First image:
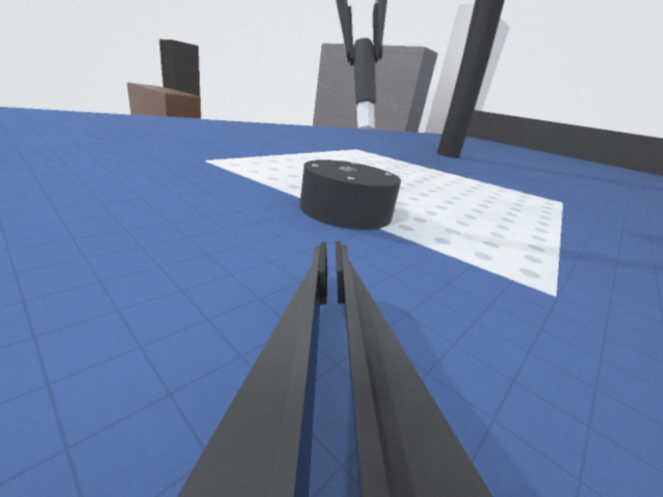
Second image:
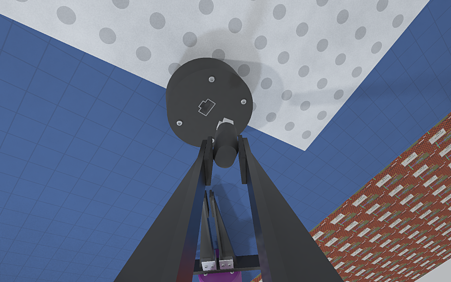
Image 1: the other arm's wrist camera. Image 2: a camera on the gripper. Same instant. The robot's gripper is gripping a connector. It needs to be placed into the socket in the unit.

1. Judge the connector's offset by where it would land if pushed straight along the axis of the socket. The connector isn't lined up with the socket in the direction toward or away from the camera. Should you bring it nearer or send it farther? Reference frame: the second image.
Nearer
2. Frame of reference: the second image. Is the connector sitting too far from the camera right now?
Yes
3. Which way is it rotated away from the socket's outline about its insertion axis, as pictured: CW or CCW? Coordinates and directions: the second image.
CCW
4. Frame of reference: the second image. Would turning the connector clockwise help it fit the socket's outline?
Yes.
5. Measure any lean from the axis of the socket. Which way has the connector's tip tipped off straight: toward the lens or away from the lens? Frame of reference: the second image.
Away from the lens, by 17°.
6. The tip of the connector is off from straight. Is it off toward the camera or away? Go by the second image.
away
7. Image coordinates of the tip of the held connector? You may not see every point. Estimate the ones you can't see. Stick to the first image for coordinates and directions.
(367, 127)
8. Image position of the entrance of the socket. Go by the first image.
(347, 169)
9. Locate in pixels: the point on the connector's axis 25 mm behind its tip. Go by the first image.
(365, 86)
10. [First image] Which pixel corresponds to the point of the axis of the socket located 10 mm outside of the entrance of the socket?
(350, 154)
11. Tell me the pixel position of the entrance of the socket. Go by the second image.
(206, 107)
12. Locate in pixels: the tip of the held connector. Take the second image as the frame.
(225, 126)
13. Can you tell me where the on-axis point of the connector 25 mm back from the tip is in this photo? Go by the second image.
(225, 139)
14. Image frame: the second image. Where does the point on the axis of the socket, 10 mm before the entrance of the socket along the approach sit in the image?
(209, 113)
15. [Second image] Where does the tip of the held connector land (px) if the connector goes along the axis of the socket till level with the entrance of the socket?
(216, 108)
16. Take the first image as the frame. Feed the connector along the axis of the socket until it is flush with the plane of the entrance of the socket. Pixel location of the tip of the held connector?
(358, 171)
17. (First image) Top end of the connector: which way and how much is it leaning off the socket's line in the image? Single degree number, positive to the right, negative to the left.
-13°
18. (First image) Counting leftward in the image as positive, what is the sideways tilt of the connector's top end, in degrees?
13°
